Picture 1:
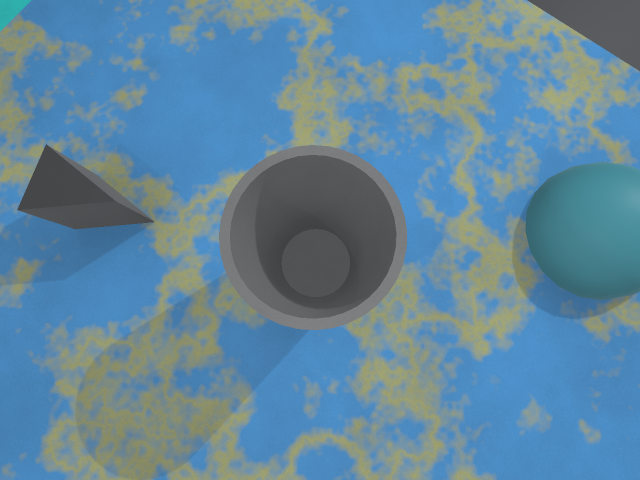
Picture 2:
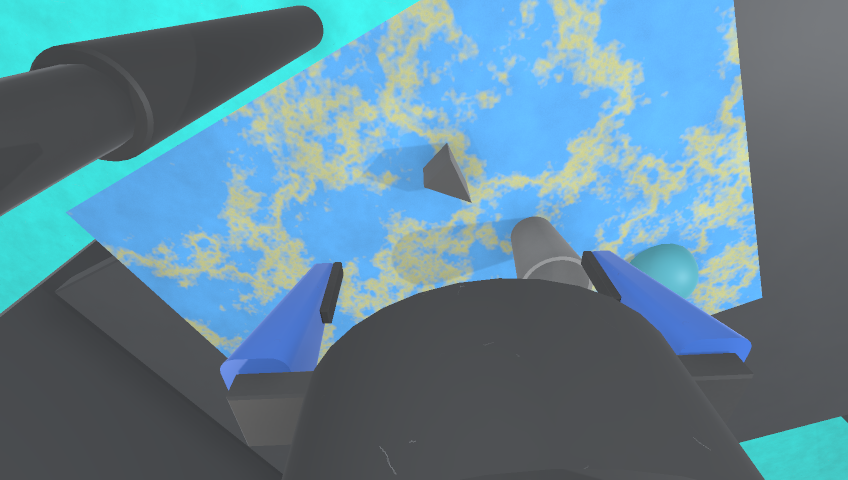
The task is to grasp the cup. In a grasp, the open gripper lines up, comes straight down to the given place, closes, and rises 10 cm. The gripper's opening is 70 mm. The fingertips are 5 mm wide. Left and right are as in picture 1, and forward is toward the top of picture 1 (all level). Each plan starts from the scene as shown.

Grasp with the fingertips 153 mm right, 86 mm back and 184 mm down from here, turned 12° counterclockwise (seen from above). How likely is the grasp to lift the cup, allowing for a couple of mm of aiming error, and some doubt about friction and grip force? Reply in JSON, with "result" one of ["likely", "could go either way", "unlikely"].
{"result": "likely"}

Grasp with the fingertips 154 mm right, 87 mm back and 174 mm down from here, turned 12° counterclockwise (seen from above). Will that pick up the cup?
Yes.

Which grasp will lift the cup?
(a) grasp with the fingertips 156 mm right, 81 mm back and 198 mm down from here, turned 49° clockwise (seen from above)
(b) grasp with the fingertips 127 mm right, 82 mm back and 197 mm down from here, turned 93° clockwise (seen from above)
(a)

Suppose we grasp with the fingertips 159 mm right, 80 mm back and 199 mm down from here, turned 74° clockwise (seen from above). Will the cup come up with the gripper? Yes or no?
Yes

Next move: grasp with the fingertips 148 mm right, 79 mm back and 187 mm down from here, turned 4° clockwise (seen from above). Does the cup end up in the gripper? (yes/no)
yes

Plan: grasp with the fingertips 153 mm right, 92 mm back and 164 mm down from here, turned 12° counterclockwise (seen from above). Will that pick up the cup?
No
